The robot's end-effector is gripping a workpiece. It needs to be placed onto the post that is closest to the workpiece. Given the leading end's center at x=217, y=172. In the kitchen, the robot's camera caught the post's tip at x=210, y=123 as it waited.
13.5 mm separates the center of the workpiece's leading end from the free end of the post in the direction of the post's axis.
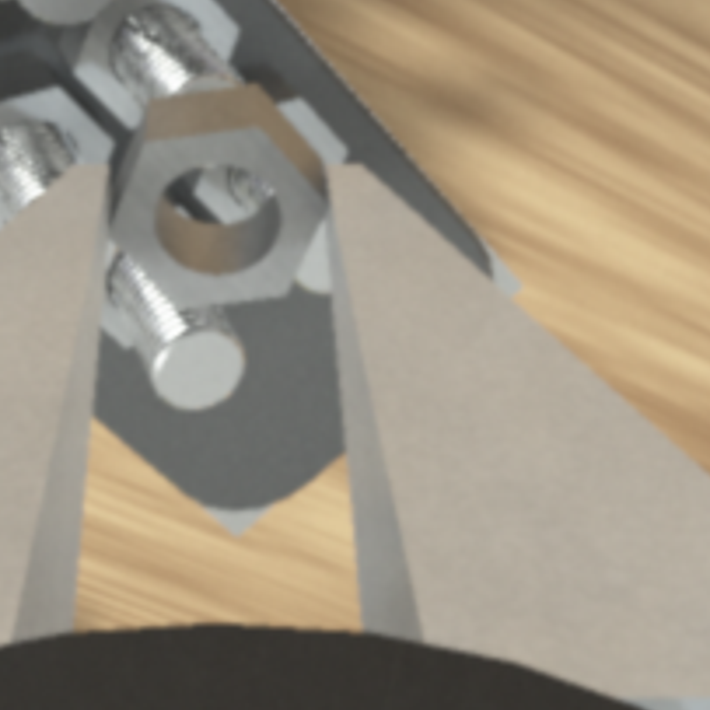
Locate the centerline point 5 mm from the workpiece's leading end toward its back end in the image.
x=217, y=200
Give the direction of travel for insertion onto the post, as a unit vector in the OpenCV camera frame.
[-0.29, -0.39, 0.88]
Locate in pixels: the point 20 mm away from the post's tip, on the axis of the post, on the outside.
x=277, y=215
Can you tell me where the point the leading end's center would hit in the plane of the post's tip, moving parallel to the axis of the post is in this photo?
x=176, y=112
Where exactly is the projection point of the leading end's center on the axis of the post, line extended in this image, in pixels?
x=253, y=183
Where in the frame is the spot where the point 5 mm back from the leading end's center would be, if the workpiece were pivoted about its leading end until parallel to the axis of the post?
x=234, y=196
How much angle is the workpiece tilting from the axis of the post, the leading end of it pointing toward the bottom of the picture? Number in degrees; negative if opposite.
-2
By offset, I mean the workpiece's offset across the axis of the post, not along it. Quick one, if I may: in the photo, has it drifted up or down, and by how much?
Up, 1.5 mm
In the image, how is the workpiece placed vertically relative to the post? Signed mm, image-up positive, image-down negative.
+1.5 mm
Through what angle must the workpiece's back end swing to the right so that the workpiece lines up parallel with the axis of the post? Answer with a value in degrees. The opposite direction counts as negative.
17
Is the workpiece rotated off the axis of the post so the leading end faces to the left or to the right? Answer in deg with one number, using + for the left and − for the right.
-17
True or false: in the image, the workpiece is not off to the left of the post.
False
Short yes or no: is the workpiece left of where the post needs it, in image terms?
Yes
